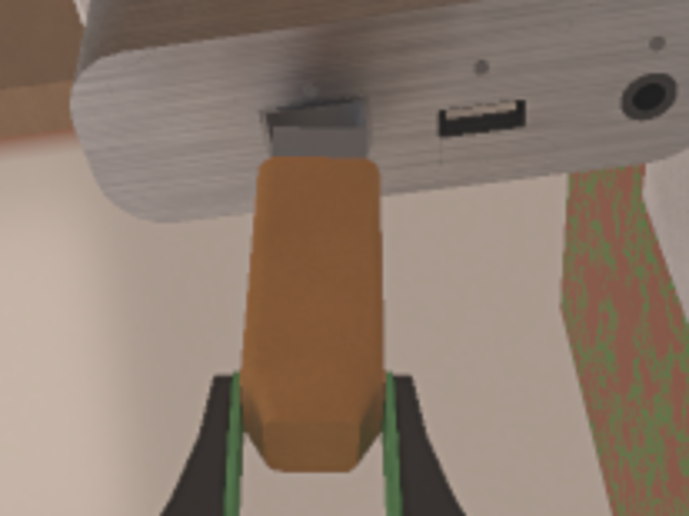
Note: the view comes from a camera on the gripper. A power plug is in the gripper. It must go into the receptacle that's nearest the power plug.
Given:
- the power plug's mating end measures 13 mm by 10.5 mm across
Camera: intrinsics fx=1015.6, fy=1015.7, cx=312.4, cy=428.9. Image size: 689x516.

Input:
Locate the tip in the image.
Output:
(320, 157)
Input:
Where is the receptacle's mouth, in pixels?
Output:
(319, 140)
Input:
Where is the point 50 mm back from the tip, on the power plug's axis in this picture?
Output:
(311, 445)
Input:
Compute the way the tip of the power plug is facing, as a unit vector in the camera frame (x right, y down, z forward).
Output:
[0.02, -0.80, 0.60]
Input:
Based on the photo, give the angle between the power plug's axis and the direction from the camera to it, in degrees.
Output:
38 degrees
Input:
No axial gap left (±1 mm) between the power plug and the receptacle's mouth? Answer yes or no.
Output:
No
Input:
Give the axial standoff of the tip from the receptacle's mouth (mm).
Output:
3.4 mm
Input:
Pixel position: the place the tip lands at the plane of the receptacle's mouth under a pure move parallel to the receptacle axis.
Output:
(319, 142)
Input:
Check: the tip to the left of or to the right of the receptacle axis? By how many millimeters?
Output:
0.0 mm
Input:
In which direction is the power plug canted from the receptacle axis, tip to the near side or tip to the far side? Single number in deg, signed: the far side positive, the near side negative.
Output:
0
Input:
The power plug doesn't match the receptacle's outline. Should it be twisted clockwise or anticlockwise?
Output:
anticlockwise
